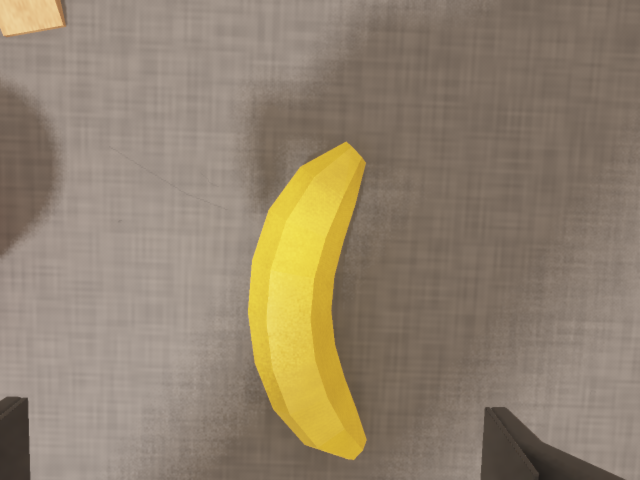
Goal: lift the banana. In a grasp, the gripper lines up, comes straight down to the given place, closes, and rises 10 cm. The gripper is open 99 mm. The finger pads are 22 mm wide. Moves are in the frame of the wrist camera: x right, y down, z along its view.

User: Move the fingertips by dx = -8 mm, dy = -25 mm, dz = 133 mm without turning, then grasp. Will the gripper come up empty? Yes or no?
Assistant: No

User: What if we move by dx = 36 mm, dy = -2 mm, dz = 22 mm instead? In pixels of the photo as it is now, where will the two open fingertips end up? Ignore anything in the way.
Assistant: [211, 410] and [599, 418]

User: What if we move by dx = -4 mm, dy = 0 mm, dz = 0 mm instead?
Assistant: [9, 446] and [461, 455]

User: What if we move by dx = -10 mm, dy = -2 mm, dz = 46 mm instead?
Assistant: [67, 388] and [405, 396]
